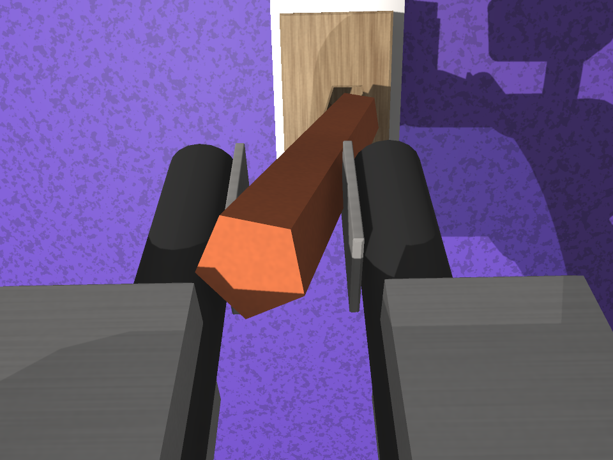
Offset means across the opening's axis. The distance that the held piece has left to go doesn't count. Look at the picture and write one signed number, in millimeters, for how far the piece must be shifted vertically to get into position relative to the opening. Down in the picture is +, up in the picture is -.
+3 mm
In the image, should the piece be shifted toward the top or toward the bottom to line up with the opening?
Toward the bottom
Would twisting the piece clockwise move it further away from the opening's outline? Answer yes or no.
Yes
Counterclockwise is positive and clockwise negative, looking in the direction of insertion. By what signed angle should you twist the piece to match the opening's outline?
+8°
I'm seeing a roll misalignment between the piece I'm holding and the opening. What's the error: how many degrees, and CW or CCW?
8° CW
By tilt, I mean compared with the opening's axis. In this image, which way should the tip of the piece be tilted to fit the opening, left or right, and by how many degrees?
Left, 8 degrees
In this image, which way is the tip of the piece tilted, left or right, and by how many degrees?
Right, 8 degrees
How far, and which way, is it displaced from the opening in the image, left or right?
2 mm right
